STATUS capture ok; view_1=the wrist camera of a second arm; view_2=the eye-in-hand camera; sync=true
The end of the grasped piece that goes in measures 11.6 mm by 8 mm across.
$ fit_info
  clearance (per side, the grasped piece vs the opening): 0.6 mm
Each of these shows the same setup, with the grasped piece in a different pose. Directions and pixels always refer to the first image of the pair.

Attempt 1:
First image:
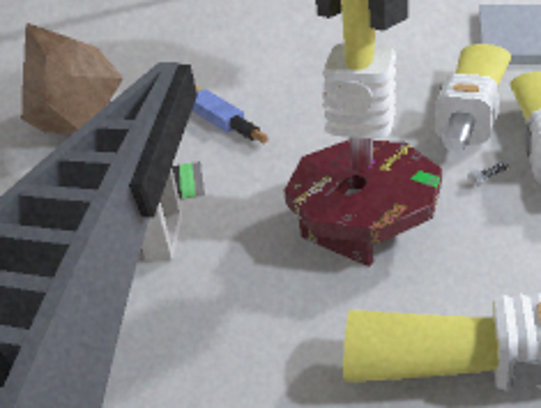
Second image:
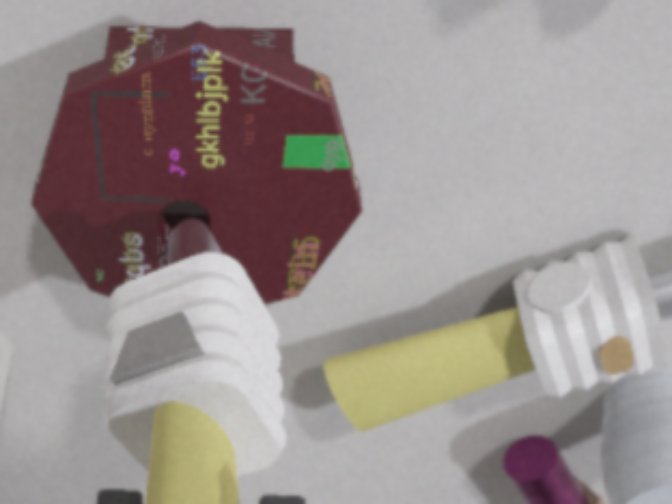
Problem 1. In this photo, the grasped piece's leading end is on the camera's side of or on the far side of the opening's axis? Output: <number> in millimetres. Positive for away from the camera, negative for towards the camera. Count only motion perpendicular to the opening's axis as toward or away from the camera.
2
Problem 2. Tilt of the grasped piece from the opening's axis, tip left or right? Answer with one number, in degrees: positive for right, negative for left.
-2.4
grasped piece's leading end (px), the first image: (361, 166)

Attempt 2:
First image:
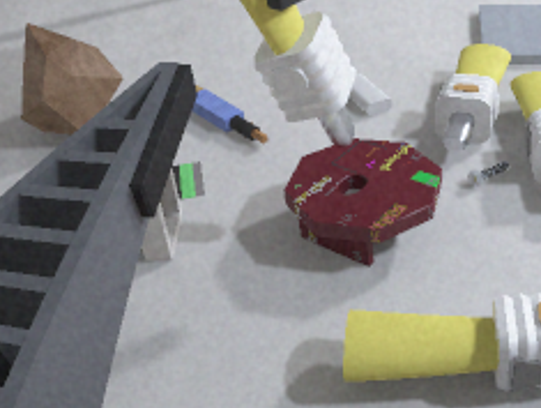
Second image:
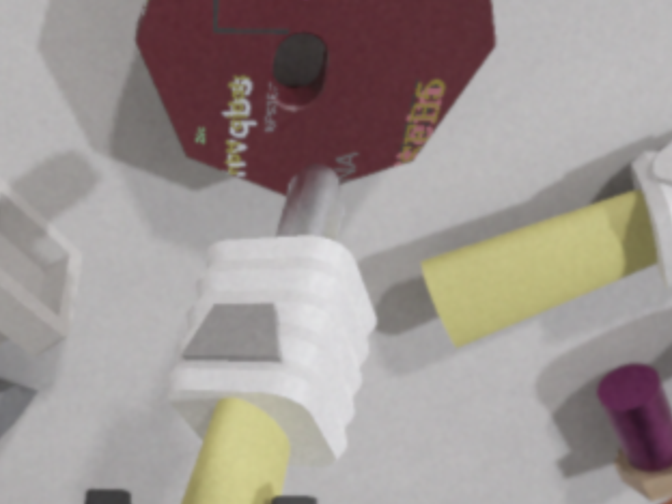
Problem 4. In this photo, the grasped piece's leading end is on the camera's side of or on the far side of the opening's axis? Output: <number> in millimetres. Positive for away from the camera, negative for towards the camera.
-6
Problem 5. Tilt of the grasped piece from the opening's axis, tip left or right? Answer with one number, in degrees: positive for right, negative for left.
20.7
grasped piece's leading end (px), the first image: (346, 138)

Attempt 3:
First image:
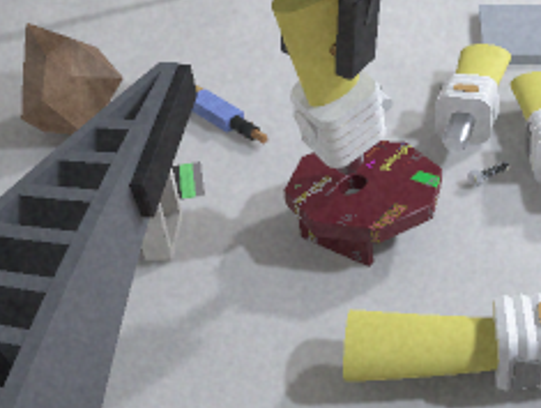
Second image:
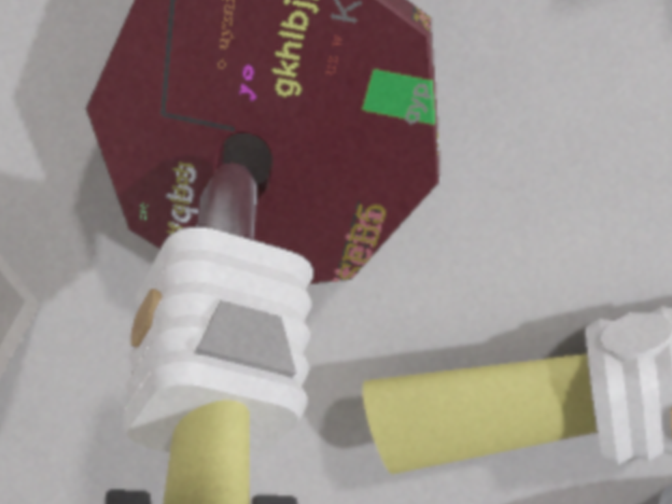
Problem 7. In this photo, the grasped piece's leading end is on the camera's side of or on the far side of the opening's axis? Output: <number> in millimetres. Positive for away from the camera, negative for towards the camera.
2
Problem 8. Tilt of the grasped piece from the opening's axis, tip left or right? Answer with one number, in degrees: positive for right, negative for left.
4.3
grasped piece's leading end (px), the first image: (350, 165)

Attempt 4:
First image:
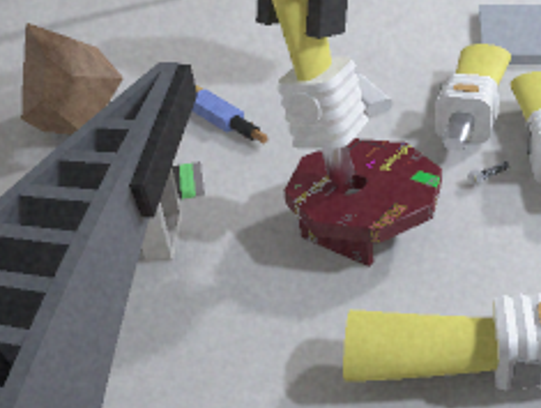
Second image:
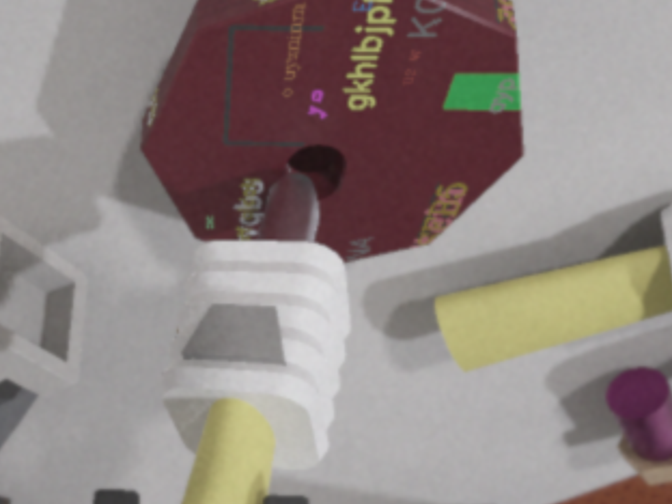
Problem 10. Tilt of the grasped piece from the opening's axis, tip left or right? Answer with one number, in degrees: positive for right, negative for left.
8.5
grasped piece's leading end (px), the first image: (343, 180)

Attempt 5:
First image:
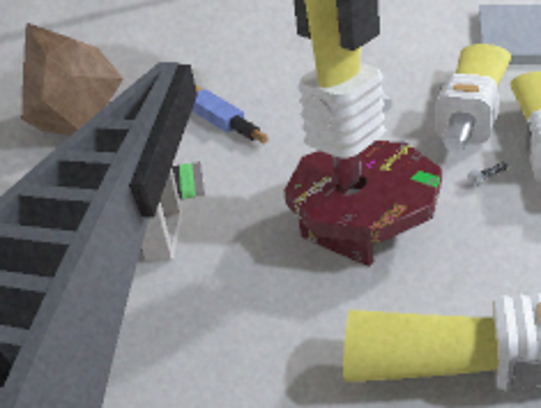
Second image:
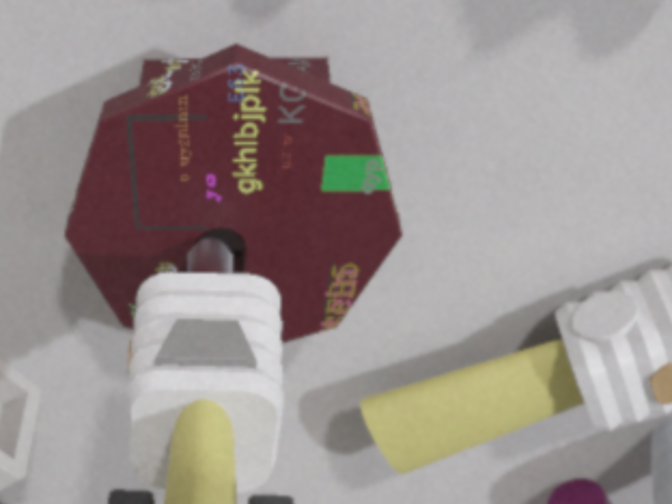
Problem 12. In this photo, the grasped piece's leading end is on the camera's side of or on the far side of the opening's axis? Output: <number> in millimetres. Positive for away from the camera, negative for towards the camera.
1
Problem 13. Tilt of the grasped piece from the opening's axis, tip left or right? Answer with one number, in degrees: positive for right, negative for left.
0.0
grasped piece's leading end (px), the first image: (348, 181)

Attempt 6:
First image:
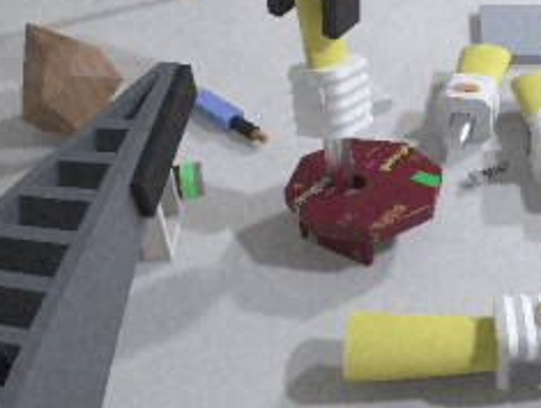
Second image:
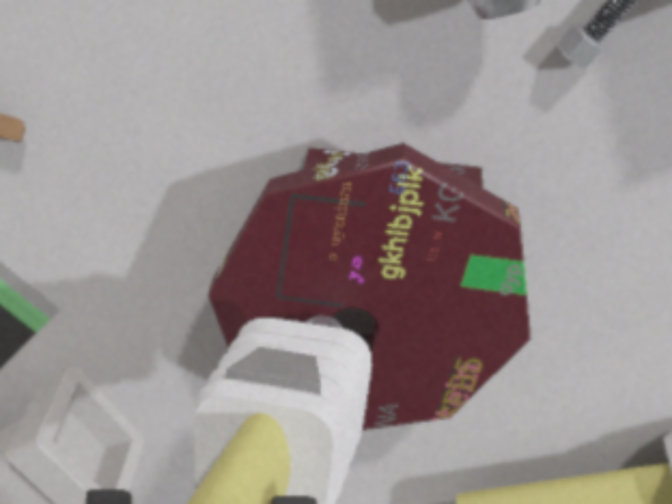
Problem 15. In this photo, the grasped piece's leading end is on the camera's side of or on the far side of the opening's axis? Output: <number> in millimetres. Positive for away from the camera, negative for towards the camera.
3
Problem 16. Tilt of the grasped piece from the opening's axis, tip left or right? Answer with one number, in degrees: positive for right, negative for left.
2.4
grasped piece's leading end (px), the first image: (341, 177)
